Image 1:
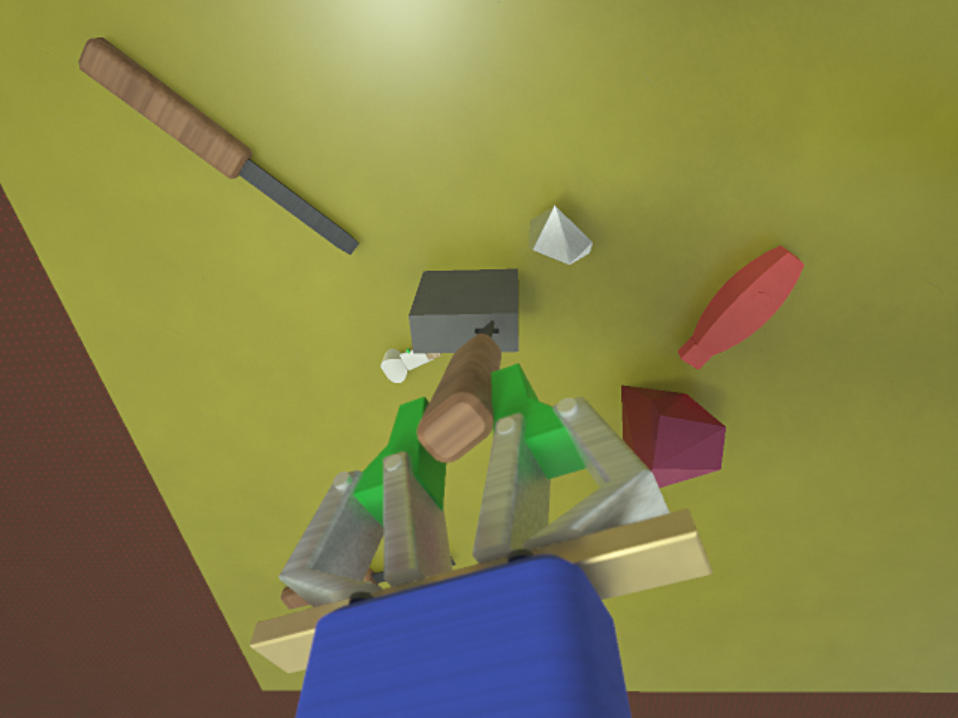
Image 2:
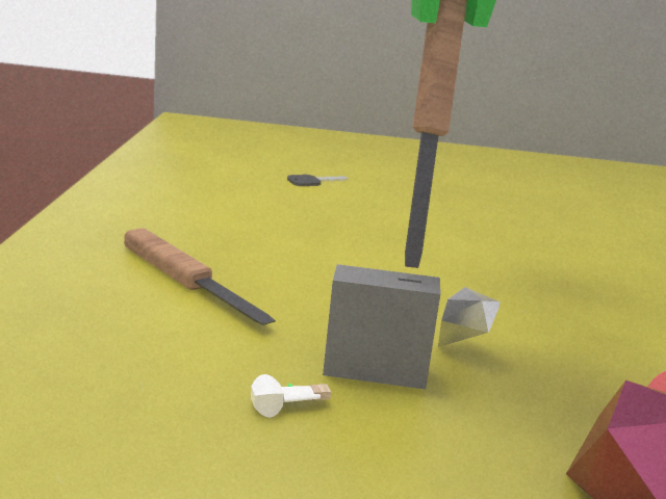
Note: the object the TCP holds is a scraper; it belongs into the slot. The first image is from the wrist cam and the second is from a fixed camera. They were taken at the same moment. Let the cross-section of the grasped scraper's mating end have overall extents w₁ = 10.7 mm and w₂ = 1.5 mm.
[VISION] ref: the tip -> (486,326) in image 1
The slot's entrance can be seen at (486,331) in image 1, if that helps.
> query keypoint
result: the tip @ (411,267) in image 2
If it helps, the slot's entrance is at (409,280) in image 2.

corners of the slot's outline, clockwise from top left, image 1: (474,328), (498,328), (499,333), (474,333)
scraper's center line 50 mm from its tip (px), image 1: (480,346)
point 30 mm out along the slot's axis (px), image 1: (483,362)
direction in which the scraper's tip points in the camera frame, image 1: [0.06, -0.22, 0.97]
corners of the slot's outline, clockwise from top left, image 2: (397,277), (421,281), (421,283), (397,280)
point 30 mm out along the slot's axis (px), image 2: (417,225)
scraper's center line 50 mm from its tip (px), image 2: (424,171)
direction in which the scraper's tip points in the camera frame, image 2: [-0.14, 0.99, 0.02]
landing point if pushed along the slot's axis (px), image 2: (410,276)
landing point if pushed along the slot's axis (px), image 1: (486,321)
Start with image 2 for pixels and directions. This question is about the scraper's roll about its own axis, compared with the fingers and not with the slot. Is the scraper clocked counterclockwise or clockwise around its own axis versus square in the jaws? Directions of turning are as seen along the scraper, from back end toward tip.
counterclockwise
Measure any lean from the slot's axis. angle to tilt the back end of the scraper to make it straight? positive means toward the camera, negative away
+19°
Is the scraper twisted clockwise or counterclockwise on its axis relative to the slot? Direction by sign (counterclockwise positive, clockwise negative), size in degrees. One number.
38
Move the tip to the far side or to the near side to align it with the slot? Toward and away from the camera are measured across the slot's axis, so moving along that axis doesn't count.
near side
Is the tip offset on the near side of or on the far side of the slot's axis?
far side
